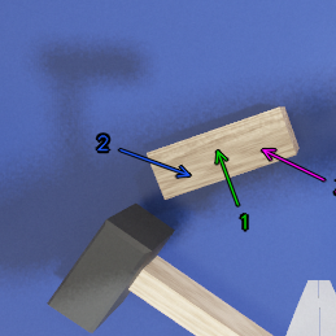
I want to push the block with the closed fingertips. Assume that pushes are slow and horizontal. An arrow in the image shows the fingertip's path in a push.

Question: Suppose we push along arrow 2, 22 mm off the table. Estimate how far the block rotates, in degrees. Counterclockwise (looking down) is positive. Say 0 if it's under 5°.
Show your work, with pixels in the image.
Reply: The push goes from (120, 149) to (188, 175).
In the image, it goes mostly right.
The center of mass is at (228, 150).
The push's line passes below the center of mass.
Pushing right, below the center of mass, turns it counterclockwise.
Answer: 14
